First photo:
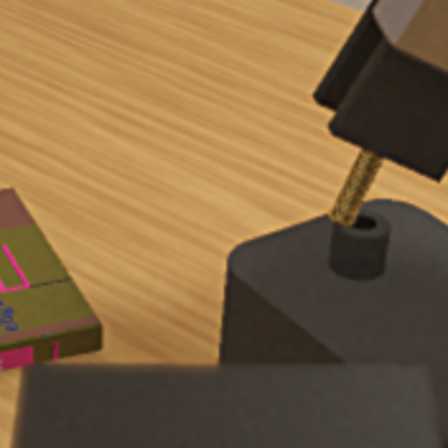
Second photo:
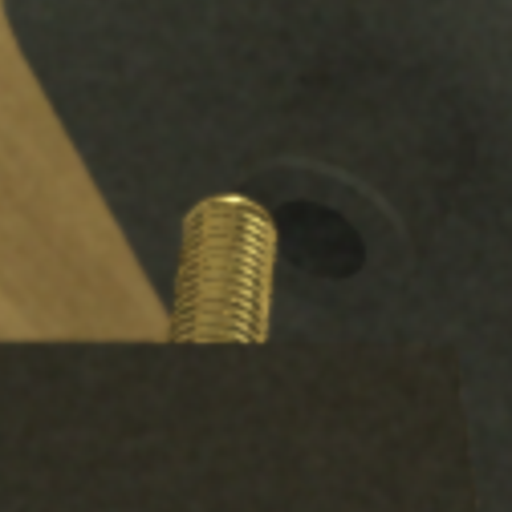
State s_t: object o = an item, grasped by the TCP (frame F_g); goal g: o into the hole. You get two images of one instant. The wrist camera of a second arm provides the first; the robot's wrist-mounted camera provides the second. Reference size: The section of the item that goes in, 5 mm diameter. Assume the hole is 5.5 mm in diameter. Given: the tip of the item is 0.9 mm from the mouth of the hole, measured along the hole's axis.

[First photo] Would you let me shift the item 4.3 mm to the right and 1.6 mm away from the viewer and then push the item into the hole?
No. Swing the item's tail end 18° to the left and 9° toward the viewer, pivoting on its tip. Then make that move, and guide it straight in.
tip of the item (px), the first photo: (339, 219)
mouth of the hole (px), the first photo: (362, 222)
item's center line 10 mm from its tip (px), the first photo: (362, 173)
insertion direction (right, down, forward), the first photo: [-0.06, 0.84, 0.54]
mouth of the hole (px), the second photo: (317, 240)
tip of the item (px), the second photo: (231, 227)
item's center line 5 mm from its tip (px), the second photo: (222, 291)
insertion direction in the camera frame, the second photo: [0.45, -0.59, 0.66]
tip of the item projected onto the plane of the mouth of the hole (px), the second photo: (238, 216)
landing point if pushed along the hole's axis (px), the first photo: (338, 223)
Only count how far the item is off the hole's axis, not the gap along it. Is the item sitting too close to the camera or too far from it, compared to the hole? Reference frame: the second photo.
Too far
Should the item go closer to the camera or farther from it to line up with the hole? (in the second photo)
Closer
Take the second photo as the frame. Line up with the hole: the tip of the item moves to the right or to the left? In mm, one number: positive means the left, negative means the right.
-4.2
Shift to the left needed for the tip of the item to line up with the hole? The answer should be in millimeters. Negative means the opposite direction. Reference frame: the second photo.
-4.2
